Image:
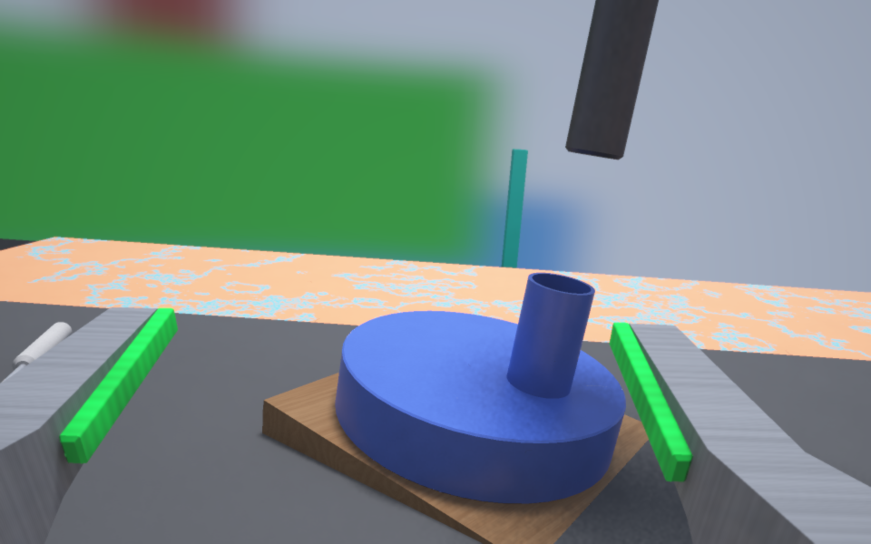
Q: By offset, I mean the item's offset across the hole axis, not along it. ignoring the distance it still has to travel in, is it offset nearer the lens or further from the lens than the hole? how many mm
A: nearer the lens, 2.8 mm
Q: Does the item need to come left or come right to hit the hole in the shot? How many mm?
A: Left, 0.7 mm
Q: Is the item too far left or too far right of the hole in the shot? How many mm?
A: Right, 0.7 mm
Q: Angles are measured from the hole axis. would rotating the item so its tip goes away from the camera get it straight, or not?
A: yes
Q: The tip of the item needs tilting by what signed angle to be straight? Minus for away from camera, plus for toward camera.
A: -4°
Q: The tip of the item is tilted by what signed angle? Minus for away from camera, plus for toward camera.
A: +4°
